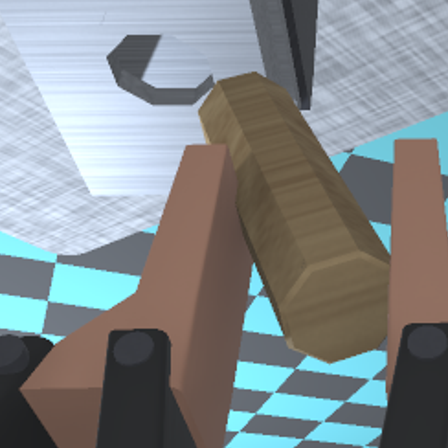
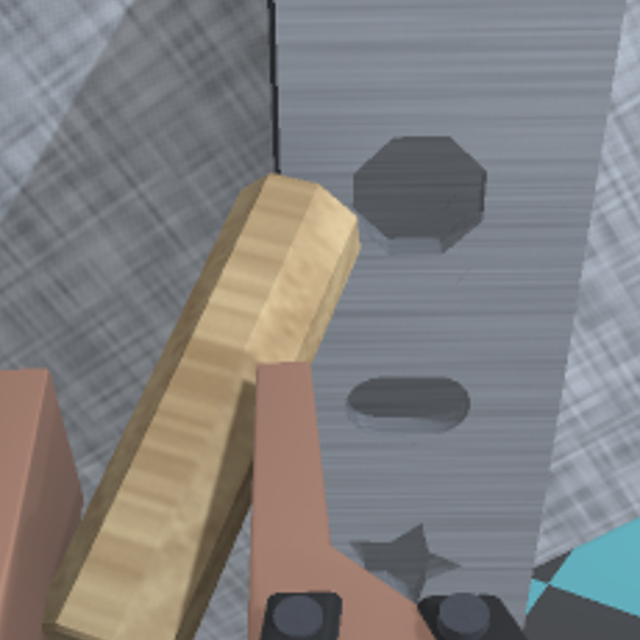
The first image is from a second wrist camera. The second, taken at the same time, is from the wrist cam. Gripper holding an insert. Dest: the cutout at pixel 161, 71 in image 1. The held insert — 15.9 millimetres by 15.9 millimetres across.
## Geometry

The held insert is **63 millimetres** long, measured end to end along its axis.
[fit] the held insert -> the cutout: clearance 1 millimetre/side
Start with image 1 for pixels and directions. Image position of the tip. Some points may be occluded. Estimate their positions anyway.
(245, 115)
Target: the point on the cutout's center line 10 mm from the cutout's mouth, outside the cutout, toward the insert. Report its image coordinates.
(152, 113)
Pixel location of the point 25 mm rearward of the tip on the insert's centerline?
(277, 177)
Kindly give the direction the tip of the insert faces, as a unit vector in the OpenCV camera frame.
[-0.35, -0.50, 0.79]
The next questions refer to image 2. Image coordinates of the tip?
(302, 215)
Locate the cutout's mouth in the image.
(418, 198)
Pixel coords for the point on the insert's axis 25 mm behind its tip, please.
(230, 375)
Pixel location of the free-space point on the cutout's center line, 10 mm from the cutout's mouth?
(423, 237)
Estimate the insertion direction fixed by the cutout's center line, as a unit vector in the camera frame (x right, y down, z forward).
[0.00, -0.69, 0.72]
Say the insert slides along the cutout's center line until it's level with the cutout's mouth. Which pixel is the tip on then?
(302, 182)
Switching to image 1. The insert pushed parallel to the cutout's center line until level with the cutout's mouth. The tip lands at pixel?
(250, 80)
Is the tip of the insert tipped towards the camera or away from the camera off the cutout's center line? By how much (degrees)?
28° away
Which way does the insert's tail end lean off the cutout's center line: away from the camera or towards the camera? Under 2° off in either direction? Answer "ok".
Towards
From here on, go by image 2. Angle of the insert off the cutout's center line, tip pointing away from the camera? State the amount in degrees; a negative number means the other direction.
-22
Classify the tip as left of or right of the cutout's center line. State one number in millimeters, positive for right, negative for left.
-15.5
